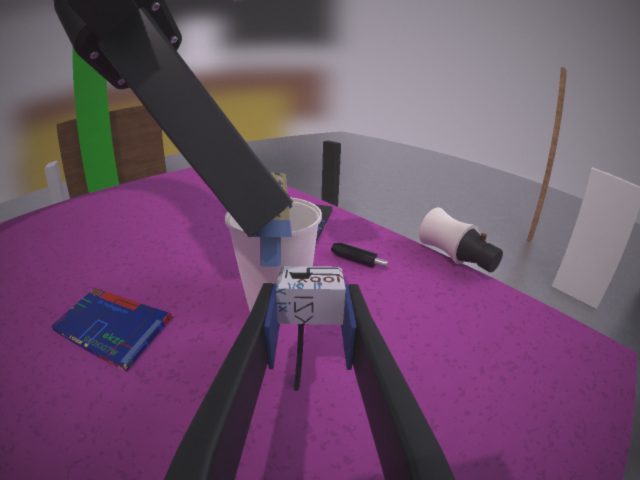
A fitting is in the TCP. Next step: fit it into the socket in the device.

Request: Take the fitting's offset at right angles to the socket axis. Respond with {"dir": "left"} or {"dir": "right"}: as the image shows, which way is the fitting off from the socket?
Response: {"dir": "left"}
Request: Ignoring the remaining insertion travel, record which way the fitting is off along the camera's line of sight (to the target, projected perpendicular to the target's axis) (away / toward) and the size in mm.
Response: Away, 2.5 mm
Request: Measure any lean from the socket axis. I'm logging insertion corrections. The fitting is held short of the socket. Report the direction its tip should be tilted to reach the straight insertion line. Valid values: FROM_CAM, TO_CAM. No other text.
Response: FROM_CAM
